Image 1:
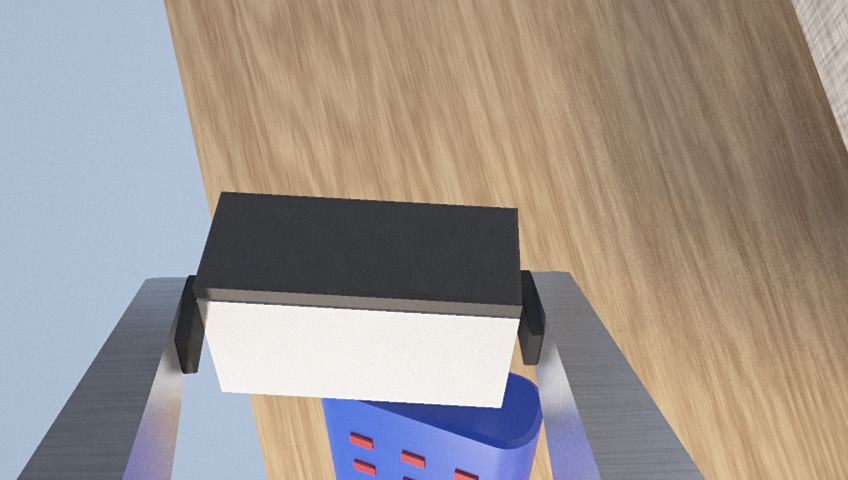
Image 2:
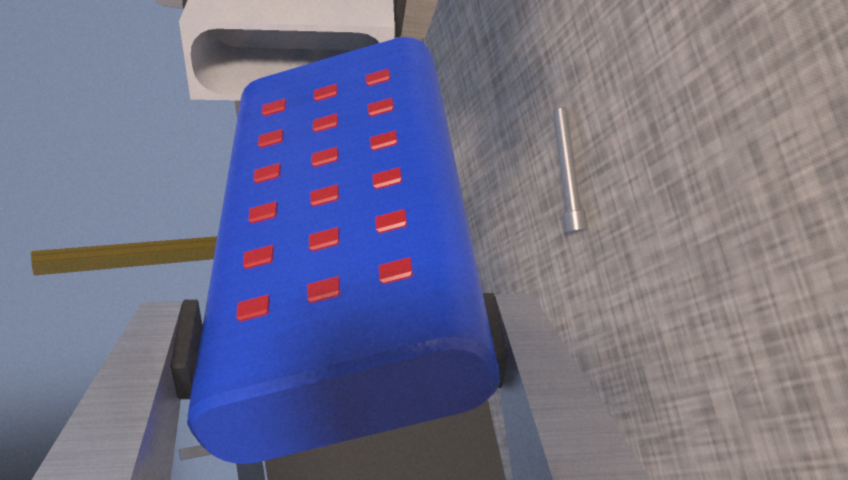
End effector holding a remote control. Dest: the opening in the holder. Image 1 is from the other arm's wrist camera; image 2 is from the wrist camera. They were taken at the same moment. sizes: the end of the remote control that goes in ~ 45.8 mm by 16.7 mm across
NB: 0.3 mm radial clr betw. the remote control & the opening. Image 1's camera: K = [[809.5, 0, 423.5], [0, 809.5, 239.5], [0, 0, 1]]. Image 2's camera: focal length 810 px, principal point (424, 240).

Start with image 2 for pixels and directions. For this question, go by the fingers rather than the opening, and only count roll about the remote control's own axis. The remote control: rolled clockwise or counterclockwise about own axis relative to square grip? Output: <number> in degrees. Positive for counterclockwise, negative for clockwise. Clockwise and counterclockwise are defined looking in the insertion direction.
18
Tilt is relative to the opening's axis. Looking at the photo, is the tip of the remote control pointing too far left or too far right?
It's pointing too far left.
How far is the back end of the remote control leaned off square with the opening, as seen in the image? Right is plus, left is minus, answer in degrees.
2°
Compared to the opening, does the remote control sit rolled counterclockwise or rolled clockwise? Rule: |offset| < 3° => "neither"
counterclockwise
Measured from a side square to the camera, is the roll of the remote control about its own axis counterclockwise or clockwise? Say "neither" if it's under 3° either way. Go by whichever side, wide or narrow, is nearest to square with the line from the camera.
counterclockwise
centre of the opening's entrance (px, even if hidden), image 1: (366, 351)
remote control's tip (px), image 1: (428, 380)
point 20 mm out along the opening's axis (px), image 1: (368, 406)
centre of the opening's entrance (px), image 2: (290, 64)
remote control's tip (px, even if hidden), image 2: (338, 87)
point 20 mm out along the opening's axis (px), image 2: (283, 106)
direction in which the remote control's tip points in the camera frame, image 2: [-0.09, -0.64, 0.76]
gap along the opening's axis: 9.8 mm
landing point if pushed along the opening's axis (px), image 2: (339, 67)
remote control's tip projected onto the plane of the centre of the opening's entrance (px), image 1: (430, 352)
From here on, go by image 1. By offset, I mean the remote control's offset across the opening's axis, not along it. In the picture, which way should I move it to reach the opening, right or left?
left
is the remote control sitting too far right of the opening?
yes
